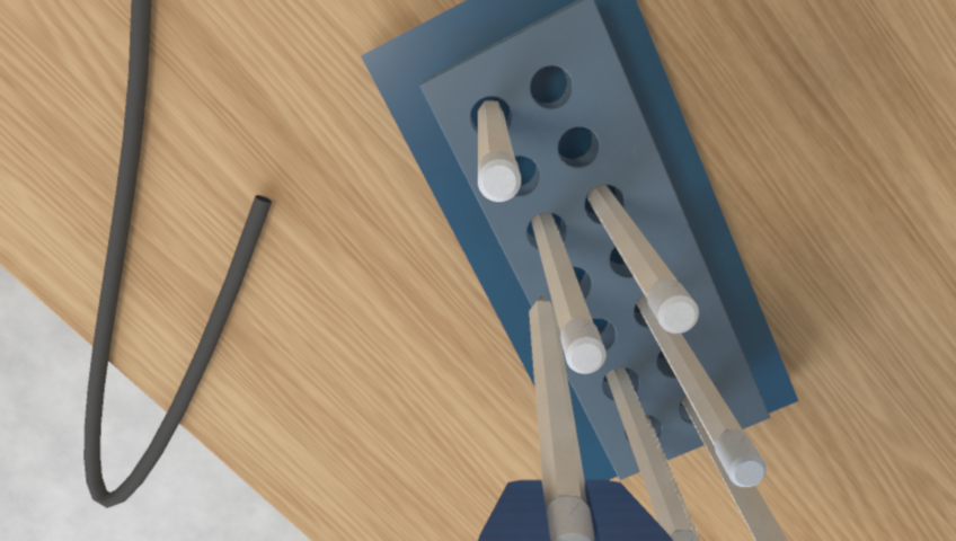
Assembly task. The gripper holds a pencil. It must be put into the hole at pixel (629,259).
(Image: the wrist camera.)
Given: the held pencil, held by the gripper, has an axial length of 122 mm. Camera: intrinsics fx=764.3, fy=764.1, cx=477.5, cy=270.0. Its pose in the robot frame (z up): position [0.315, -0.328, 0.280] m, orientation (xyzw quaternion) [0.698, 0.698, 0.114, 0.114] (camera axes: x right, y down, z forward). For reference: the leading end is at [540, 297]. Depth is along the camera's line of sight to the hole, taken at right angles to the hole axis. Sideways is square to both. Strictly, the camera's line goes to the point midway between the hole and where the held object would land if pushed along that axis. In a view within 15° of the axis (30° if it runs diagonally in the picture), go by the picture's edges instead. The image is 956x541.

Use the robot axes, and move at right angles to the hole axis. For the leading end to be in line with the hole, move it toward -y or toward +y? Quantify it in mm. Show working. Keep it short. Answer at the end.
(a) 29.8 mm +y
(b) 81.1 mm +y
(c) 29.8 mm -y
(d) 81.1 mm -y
Move to the right ≈ 31.0 mm, along [-0.40, 0.92, 0.00]
Move further from the camera ≈ 3.2 mm, along [0.92, 0.40, 0.00]
y: 31.0 × 0.92 + 3.2 × 0.4 = 29.8 mm
Answer: a
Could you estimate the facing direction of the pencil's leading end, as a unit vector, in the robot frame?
[-0.01, 0.03, -1.00]
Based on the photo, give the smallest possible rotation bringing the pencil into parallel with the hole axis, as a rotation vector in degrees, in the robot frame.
[-2, 0, 0]
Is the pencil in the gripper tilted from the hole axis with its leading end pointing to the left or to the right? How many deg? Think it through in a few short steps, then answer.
Leading end at [540, 297]
50 mm back along its center line: [549, 367]
If it were straight, that would be at [556, 366]
The difference has a component of 6.5 px to the left
At about 3.89 px/mm, that's 6.5 / 3.89 = 1.7 mm
Its back end leans asin(1.7 / 50) = 2° that way, so its leading end points to the right
Answer: 2 deg right
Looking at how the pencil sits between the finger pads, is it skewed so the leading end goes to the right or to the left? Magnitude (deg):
2 deg right
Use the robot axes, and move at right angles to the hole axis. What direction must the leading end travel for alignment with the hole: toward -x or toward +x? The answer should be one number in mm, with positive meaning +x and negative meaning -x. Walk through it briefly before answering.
Move to the right ≈ 31.0 mm, along [-0.40, 0.92, 0.00]
Move further from the camera ≈ 3.2 mm, along [0.92, 0.40, 0.00]
x: 31.0 × -0.4 + 3.2 × 0.92 = -9.5 mm
Answer: -9.5
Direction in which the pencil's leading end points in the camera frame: [0.03, -0.32, 0.95]
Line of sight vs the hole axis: 21 deg
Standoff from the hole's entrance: 11.3 mm
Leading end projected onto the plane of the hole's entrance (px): [538, 285]
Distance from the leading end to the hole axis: 31.2 mm
